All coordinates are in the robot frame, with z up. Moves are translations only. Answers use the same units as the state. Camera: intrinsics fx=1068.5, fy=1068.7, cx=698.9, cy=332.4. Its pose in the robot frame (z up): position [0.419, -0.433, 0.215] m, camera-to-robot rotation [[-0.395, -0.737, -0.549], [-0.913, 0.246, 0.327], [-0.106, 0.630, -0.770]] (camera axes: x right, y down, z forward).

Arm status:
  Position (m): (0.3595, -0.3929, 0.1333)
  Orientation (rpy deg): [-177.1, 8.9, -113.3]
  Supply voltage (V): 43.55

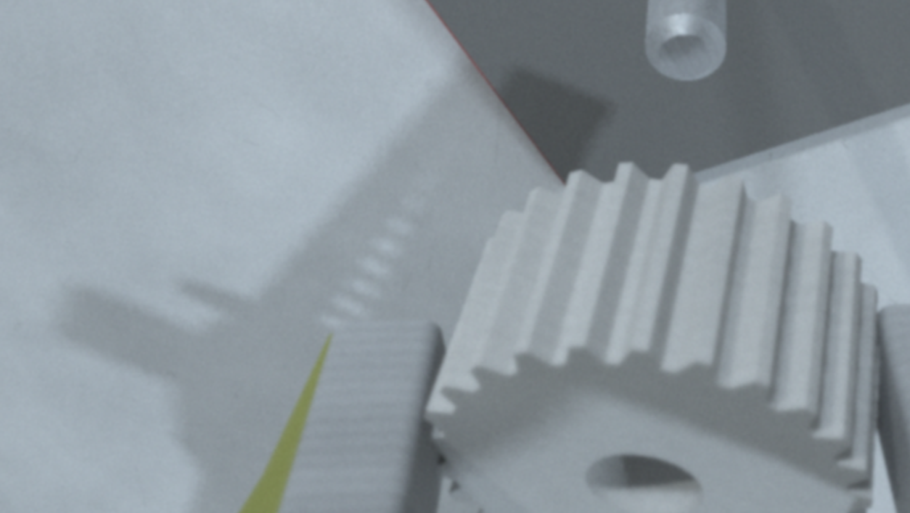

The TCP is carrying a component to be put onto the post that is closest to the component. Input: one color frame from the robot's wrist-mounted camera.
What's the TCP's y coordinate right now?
-0.3929 m
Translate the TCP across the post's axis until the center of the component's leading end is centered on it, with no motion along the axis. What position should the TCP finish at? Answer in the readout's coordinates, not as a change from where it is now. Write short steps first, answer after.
Now at (0.3595, -0.3929, 0.1333)
Move by (0.0002, -0.0001, 0.0000)
x: 0.3595 + 0.0002 = 0.3597
y: -0.3929 - 0.0001 = -0.3930
z: 0.1333 + 0.0000 = 0.1333
So: (0.3597, -0.3930, 0.1333)
